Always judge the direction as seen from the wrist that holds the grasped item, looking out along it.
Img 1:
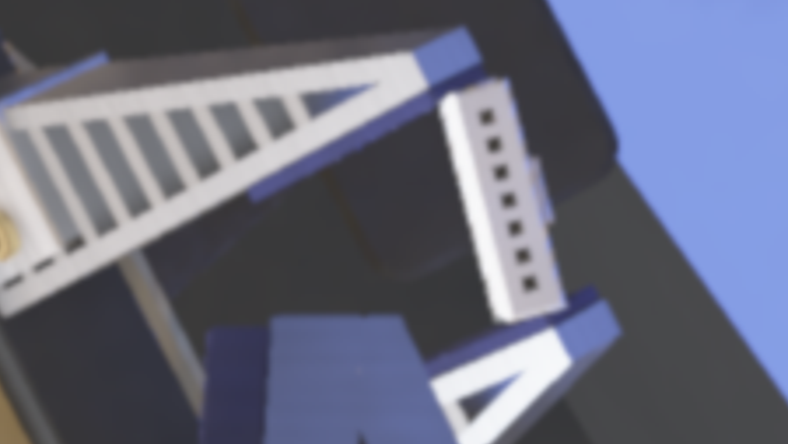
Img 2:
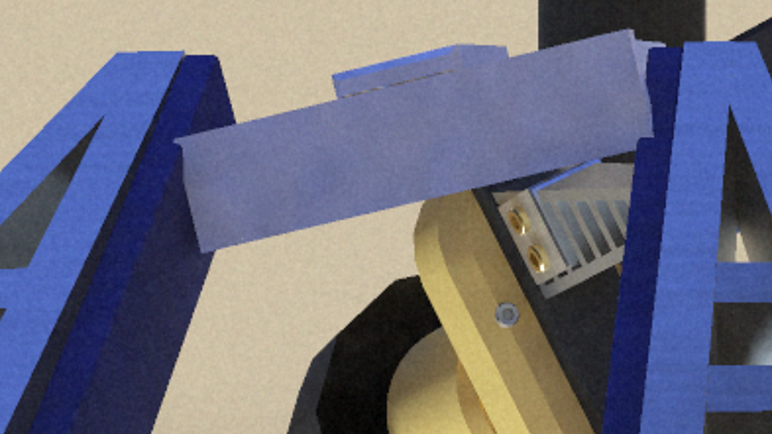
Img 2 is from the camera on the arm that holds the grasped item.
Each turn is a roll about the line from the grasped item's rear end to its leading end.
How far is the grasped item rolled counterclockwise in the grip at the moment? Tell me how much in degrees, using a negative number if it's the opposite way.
13
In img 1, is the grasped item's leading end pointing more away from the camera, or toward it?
Toward
